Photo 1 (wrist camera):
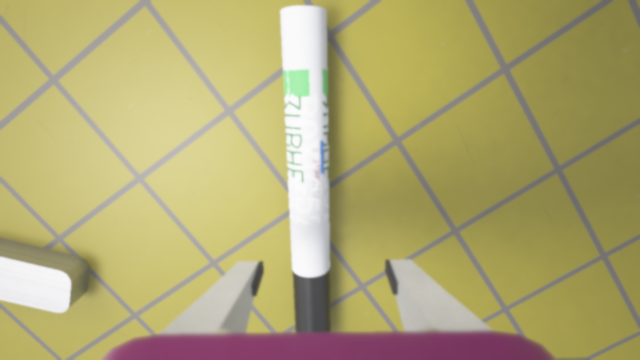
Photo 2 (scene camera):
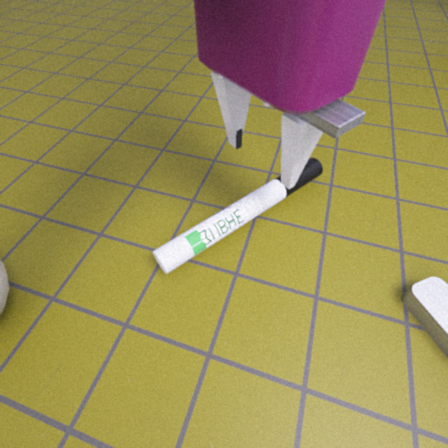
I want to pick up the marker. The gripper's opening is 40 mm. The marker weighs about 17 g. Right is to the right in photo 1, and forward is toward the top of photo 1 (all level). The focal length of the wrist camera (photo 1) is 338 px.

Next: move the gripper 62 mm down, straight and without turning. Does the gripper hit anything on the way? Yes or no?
Yes

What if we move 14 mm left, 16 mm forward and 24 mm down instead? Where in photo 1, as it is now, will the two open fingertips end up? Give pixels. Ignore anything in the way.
(236, 197) and (340, 196)

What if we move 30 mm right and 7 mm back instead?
(353, 284) and (472, 283)

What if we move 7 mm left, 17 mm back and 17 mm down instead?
(255, 281) and (357, 280)

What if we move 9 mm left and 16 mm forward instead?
(234, 221) and (359, 219)
